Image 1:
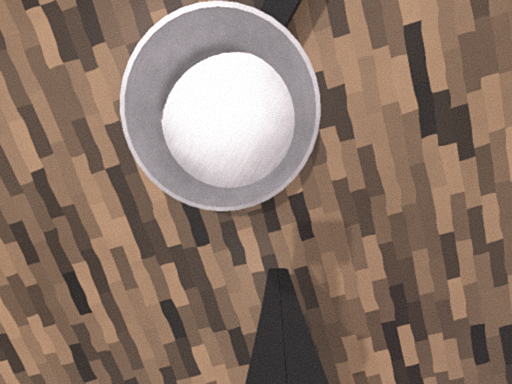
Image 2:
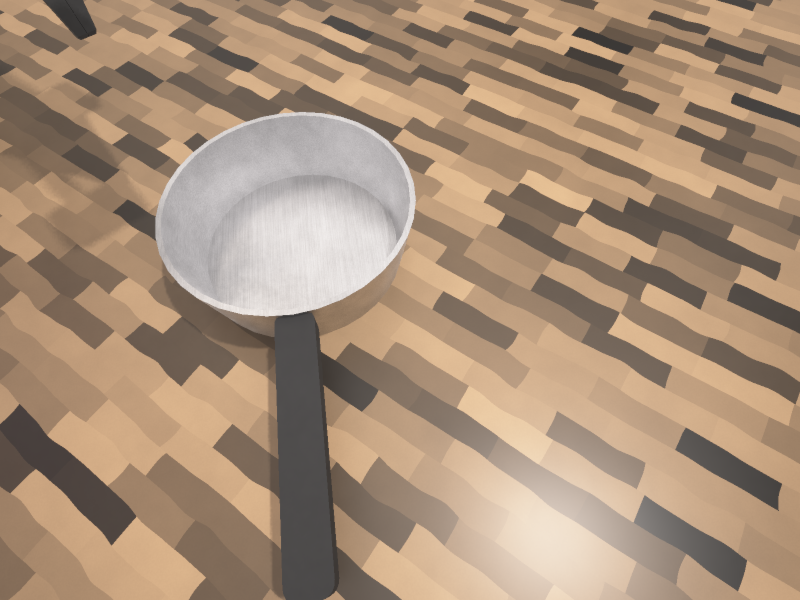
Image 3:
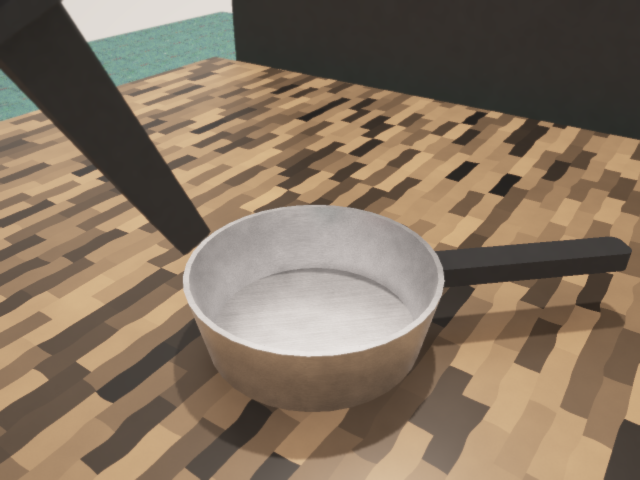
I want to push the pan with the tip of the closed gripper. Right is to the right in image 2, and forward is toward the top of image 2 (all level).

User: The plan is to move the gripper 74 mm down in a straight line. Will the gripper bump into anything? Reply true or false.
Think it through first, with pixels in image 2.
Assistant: Path of the gripper's tip: (88, 37) to (156, 144)
Height above the table: 129 mm to 55 mm
Nothing is in the way.
Answer: false
